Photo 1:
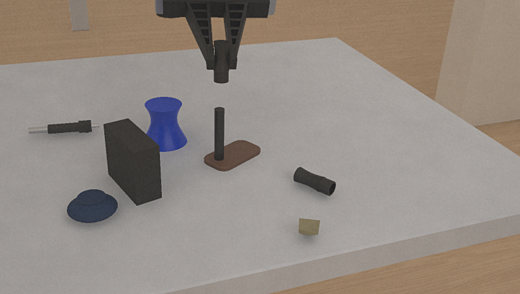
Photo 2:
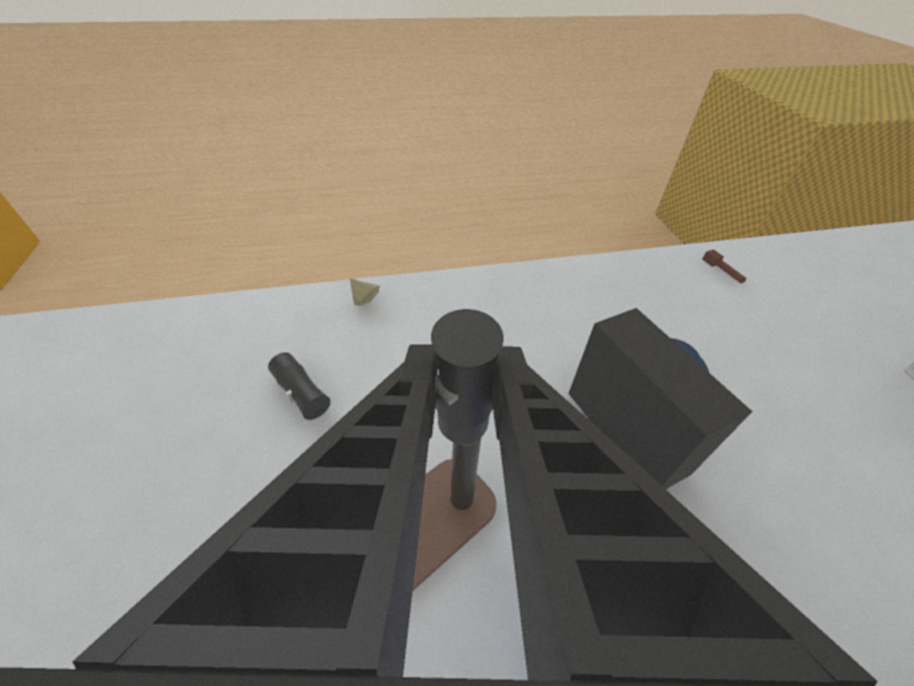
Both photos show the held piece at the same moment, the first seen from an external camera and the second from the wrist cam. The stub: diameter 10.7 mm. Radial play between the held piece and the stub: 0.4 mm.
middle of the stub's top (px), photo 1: (219, 109)
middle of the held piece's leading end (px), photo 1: (221, 81)
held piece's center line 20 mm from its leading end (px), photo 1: (221, 62)
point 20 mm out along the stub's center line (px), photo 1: (219, 91)
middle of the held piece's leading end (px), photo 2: (463, 420)
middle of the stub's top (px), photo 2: (467, 433)
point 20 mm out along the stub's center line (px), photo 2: (470, 401)
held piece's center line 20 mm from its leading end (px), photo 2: (464, 385)
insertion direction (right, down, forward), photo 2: [-0.03, 0.68, 0.74]
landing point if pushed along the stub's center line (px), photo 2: (460, 461)
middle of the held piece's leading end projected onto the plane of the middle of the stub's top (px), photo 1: (220, 104)
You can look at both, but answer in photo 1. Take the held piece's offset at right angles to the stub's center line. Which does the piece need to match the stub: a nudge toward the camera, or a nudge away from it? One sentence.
It needs a nudge toward the camera.
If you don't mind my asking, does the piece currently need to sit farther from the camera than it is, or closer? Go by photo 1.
closer
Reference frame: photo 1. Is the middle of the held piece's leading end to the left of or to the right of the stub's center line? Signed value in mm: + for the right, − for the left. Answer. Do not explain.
1.5
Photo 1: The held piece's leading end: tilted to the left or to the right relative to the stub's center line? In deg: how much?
0 deg
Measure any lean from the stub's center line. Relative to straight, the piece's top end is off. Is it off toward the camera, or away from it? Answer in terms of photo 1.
away
